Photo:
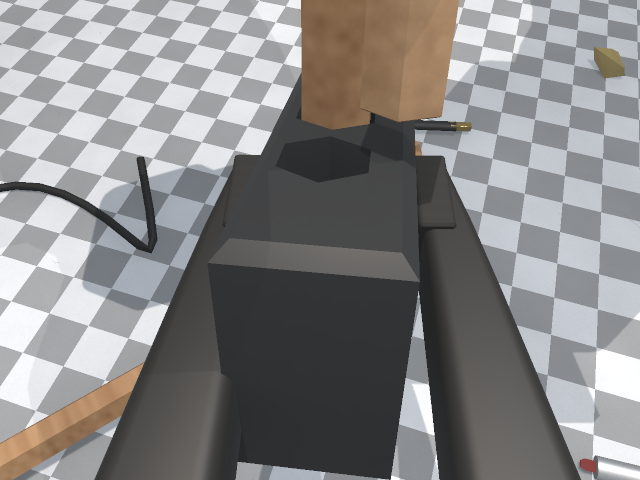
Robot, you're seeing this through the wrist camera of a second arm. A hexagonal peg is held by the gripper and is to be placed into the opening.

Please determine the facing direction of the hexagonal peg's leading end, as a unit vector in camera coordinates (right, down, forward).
[-0.02, 0.81, 0.59]

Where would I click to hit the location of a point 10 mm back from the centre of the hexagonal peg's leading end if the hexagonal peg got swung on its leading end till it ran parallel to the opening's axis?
(409, 39)

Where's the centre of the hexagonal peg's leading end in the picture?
(402, 104)

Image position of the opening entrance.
(324, 157)

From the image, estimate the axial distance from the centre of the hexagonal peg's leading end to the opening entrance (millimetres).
8

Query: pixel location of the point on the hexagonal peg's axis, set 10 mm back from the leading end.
(409, 40)

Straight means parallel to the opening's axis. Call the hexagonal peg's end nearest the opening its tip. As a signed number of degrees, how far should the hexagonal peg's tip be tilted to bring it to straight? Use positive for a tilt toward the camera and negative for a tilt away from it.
+1.9°

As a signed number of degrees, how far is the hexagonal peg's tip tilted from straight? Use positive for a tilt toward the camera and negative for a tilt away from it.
-1.9°

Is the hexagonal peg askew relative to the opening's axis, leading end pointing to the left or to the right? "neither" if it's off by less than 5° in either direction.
neither

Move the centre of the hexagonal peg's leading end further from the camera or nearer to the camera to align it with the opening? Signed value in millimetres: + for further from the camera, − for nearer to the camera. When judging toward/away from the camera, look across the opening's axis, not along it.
-4

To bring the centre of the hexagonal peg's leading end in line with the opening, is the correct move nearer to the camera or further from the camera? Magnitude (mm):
4 mm nearer

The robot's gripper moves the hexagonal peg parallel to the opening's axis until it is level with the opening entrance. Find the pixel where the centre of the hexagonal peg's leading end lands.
(398, 149)

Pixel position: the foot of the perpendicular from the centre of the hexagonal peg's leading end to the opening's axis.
(325, 111)

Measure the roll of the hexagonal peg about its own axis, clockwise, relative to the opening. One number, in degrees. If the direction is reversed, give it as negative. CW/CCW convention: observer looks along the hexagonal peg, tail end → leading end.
5.2

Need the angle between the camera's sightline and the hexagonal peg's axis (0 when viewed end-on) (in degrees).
67.5
